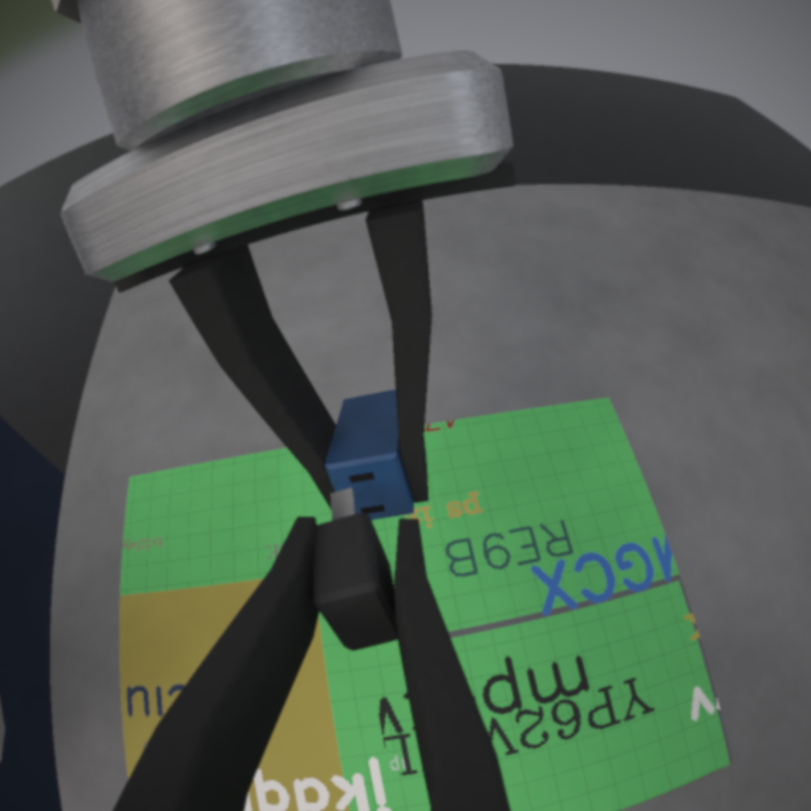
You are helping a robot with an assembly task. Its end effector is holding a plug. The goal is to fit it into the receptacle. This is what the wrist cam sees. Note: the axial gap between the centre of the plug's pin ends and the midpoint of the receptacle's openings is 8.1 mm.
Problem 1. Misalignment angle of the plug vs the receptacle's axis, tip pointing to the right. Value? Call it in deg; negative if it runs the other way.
-9.8
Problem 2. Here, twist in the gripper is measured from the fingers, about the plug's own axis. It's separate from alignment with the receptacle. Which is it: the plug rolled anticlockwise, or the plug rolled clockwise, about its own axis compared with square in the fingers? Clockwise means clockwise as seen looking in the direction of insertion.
anticlockwise
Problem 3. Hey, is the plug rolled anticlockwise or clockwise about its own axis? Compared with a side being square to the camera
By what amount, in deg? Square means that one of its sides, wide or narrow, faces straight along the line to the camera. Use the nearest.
anticlockwise, 14.3°
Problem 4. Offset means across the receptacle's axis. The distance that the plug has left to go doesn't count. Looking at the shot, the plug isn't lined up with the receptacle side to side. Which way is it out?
Left
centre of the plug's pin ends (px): (348, 507)
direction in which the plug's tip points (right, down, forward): [-0.20, -0.59, 0.78]
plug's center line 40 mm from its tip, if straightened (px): (331, 617)
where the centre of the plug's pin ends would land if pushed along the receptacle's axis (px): (351, 490)
